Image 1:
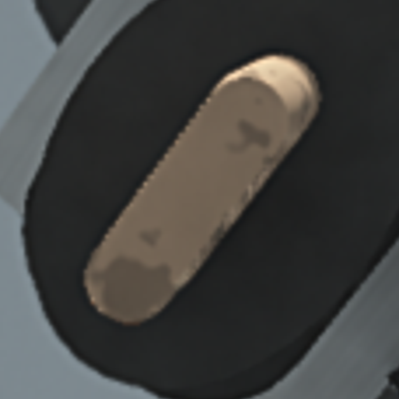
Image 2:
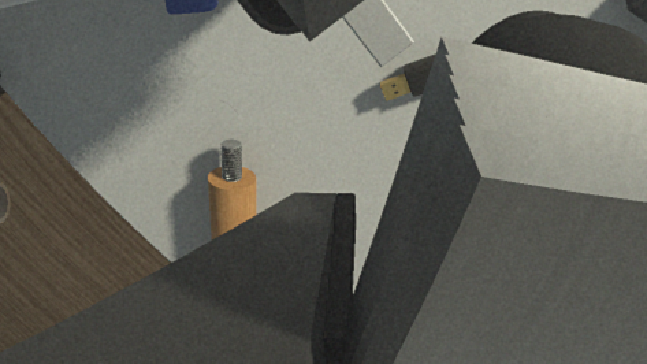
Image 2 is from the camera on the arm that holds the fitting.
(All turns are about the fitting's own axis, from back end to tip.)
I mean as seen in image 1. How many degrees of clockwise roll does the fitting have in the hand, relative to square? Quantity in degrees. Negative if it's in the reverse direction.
-14.3

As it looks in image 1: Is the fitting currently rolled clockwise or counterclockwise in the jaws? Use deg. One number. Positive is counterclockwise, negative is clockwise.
14.3

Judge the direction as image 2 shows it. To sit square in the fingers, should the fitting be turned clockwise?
no

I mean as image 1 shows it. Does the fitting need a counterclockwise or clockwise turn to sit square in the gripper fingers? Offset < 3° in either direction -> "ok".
clockwise

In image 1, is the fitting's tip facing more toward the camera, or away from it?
toward
